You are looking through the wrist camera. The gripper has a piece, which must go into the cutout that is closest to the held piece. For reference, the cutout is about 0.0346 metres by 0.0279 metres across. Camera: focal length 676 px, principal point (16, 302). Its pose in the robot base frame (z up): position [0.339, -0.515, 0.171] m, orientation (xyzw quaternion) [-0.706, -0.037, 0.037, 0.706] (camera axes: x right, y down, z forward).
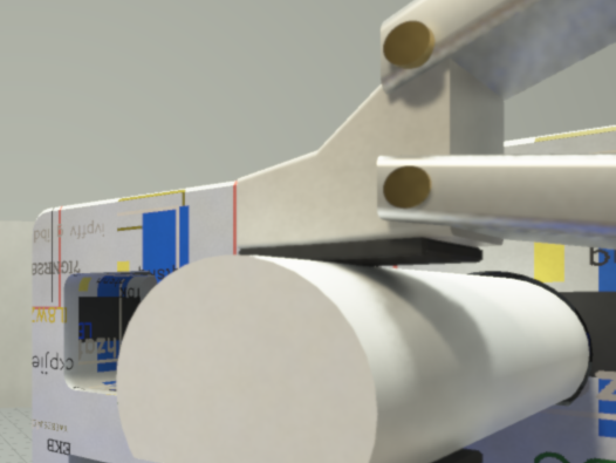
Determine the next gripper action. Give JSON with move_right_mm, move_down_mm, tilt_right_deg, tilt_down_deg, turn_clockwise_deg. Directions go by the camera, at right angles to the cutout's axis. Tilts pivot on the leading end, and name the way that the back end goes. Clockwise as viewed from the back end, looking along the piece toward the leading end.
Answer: {"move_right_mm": -1.3, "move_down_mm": 0.1, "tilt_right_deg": 0, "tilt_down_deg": 0, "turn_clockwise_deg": 0}

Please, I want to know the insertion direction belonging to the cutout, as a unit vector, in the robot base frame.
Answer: [0.67, 0.74, 0.00]

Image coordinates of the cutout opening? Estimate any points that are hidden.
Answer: (489, 350)

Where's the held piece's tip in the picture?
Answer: (496, 349)

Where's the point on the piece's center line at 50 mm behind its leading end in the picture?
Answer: (415, 363)

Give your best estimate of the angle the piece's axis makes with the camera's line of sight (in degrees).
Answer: 13.1°

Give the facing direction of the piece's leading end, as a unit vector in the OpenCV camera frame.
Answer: [0.74, 0.00, 0.67]

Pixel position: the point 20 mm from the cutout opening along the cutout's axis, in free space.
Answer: (461, 354)

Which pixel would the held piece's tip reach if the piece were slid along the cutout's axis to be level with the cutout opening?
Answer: (496, 349)
